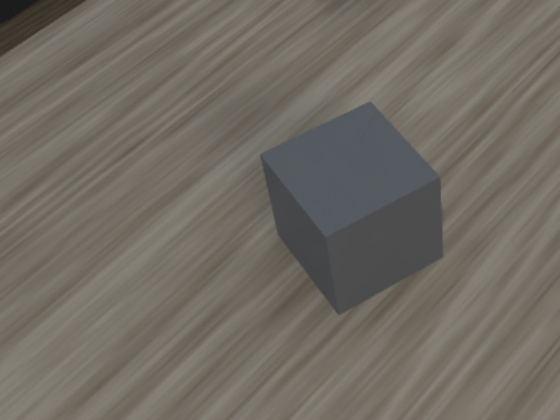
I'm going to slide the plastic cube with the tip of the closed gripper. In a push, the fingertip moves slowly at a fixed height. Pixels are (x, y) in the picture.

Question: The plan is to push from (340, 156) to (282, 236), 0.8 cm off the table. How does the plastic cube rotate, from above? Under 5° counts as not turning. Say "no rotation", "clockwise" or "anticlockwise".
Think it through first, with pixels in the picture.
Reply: In the picture, it goes mostly down.
The center of mass is at (354, 207). Projected to the push's height, it's at (357, 231).
The push's line passes left of the center of mass.
Pushing down, left of the center of mass, turns it counterclockwise.
Answer: anticlockwise
